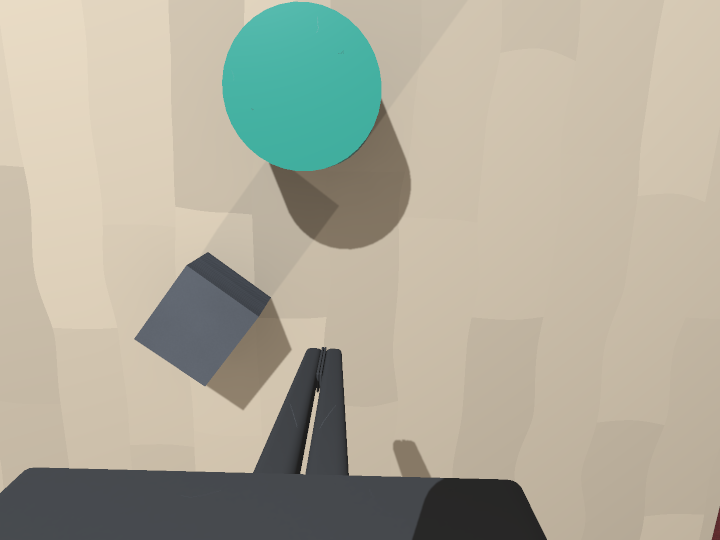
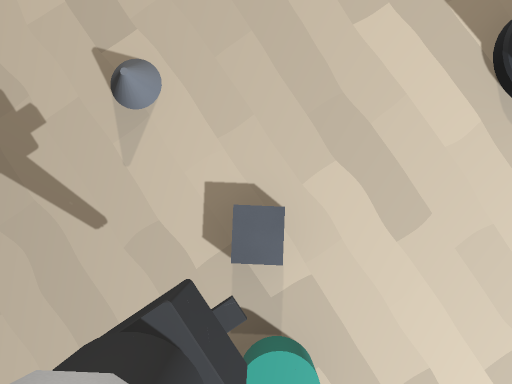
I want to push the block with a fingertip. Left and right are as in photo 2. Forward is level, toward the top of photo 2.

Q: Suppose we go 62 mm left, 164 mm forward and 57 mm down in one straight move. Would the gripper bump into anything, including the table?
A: No.
